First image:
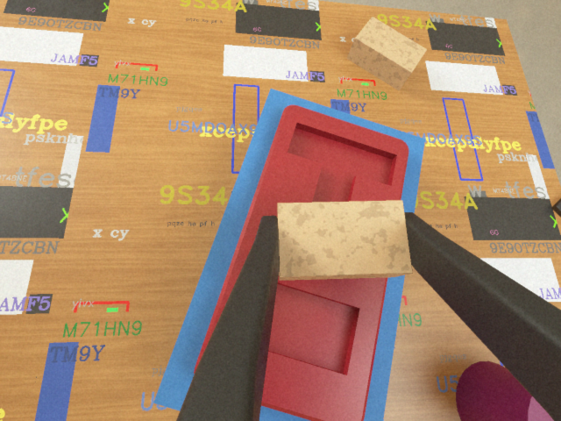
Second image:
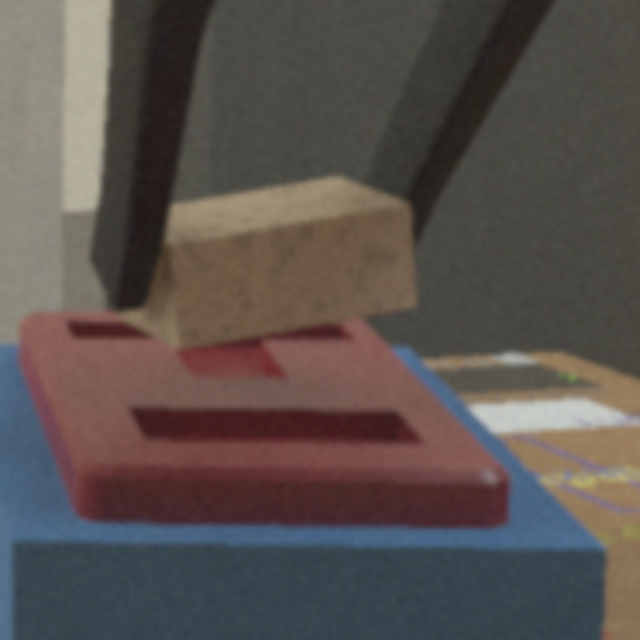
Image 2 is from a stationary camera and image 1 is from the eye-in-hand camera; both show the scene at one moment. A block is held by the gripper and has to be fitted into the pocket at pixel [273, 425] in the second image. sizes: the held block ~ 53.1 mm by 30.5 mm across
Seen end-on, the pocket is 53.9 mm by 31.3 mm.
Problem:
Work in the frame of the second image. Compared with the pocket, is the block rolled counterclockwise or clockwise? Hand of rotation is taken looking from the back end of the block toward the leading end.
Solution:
Counterclockwise
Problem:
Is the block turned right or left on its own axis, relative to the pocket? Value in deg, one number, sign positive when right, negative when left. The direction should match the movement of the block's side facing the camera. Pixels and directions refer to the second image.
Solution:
+18
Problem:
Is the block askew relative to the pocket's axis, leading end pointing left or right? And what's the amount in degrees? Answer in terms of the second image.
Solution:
5° right
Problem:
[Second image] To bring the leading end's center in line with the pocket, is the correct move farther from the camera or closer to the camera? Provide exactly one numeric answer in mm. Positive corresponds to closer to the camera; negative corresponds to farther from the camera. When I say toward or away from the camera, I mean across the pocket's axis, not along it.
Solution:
+38
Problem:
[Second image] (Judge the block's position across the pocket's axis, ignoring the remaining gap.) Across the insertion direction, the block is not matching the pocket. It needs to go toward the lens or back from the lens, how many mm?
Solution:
Toward the lens, 38 mm.
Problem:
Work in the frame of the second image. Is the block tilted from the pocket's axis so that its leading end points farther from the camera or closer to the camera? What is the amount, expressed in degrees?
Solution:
5° farther
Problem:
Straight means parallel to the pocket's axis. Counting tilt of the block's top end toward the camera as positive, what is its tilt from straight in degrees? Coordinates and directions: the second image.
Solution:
5°
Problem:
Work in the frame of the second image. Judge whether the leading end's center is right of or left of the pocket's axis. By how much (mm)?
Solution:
2 mm left
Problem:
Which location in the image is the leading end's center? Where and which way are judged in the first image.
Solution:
[334, 246]
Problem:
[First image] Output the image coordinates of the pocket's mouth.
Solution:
[300, 324]
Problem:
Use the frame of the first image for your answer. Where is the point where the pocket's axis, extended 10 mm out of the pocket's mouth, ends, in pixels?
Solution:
[304, 324]
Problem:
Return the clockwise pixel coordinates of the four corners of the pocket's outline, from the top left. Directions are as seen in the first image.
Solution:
[257, 276], [360, 308], [347, 375], [236, 341]
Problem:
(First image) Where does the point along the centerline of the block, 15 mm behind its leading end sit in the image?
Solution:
[340, 240]
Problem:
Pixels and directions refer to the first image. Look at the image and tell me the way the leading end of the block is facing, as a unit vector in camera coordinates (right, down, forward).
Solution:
[-0.01, 0.27, 0.96]
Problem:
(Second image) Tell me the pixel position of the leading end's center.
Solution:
[264, 312]
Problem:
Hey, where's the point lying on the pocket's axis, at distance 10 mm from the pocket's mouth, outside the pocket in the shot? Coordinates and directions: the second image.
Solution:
[274, 375]
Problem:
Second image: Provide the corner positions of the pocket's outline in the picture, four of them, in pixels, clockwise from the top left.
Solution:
[127, 406], [397, 409], [427, 445], [144, 441]
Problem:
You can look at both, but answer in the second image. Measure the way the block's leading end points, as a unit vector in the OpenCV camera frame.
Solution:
[0.10, 0.98, 0.17]
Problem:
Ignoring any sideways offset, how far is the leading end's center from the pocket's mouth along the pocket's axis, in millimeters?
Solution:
15 mm
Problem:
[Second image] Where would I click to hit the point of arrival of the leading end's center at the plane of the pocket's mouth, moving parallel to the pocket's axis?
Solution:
[263, 385]
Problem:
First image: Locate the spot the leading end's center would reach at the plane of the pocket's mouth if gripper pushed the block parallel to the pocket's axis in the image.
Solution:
[325, 252]
